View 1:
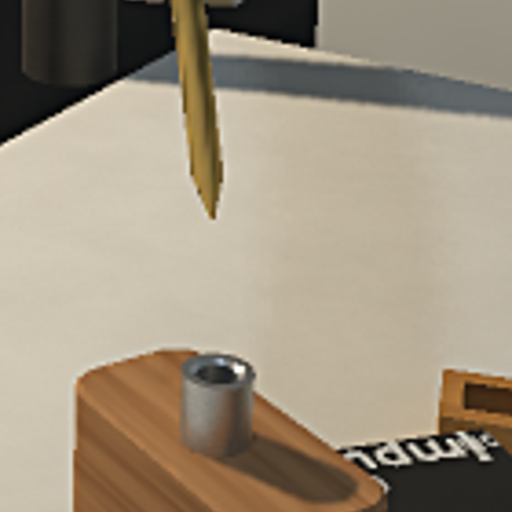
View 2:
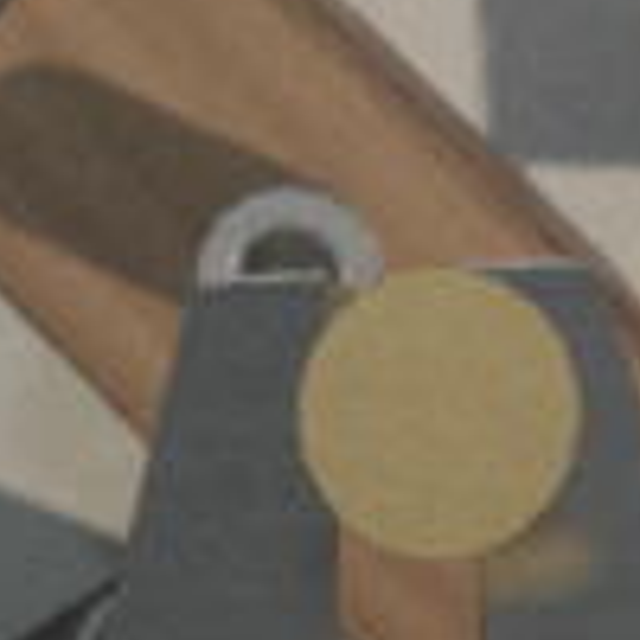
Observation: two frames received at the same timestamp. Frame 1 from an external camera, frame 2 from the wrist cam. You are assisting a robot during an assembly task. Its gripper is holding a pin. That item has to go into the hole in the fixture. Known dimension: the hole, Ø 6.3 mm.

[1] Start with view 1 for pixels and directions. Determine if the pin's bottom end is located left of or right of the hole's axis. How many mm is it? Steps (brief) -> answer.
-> Tip at [212, 218], hole at [218, 371]
Gap along the axis ≈ 24.7 mm
Pushed straight in, it lands at [205, 371]
Its miss has a component of 12.2 px left
Scale that way ≈ 6.96 px/mm
Offset = 12.2 / 6.96 = 1.8 mm
Answer: 1.8 mm left

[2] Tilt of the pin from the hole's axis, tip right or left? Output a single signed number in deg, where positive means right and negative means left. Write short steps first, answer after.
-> Tip at [212, 218]
30 mm back along its center line: [189, 21]
If it were straight, that would be at [220, 20]
The difference has a component of 31.2 px left
At about 7.41 px/mm, that's 31.2 / 7.41 = 4.2 mm
Its back end leans asin(4.2 / 30) = 8° that way, so its tip points right
Answer: +8

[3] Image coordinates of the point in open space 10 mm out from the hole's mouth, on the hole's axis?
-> [220, 310]

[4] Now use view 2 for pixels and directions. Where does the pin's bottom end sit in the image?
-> [300, 311]

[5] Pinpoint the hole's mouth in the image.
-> [287, 281]

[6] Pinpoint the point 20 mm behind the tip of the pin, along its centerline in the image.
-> [346, 344]

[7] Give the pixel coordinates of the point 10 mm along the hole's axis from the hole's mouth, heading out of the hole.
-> [279, 298]

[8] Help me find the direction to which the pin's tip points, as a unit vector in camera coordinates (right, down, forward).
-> [-0.13, 0.15, 0.98]

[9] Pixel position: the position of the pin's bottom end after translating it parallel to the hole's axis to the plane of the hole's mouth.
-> [315, 269]

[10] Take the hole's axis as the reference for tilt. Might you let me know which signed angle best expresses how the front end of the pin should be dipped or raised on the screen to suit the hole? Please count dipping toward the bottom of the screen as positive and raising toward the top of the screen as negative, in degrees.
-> -2°
